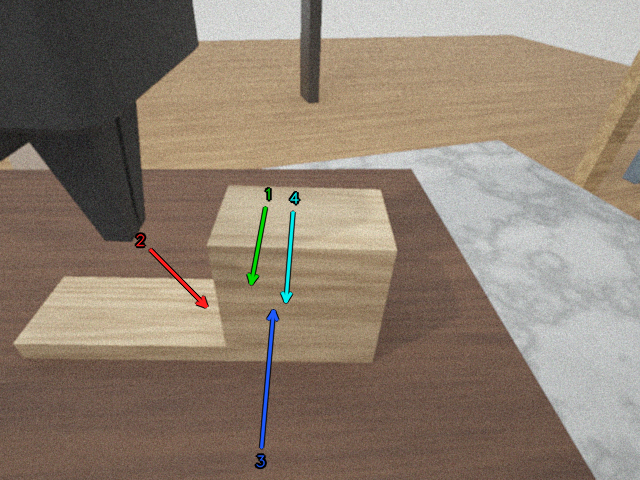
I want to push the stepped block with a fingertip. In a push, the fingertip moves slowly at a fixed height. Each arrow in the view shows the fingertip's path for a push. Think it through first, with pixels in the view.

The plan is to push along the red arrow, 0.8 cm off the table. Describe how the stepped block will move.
Center of mass: (272, 284)
Path: (150, 250) to (205, 306)
Looking along the push, its line passes 2.1 cm right of the center of mass.
Pushing on the right turns it counterclockwise.
Answer: It slides, and turns counterclockwise by about 15° (seen from above).
